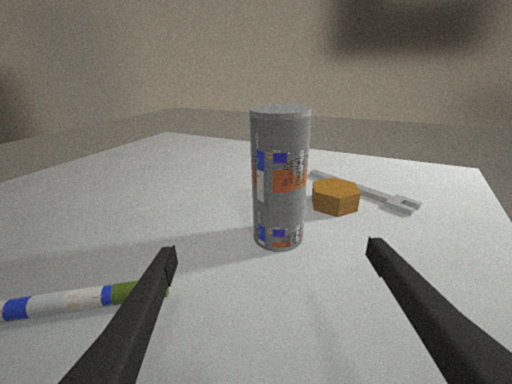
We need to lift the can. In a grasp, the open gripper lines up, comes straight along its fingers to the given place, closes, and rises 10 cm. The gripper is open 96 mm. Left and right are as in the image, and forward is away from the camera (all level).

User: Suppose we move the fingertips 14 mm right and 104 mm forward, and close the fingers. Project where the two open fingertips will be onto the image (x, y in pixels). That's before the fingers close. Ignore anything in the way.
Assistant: (226, 173) and (337, 169)

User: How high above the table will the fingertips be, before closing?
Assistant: 85 mm

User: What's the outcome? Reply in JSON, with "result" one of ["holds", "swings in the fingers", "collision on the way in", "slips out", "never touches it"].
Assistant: {"result": "slips out"}
